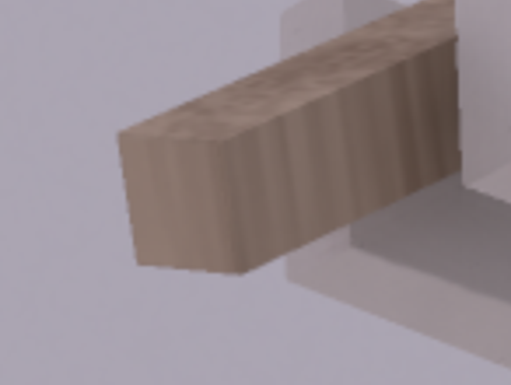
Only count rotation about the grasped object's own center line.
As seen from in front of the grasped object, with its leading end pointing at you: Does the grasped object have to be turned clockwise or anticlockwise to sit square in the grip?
Anticlockwise
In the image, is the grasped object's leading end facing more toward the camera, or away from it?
Toward
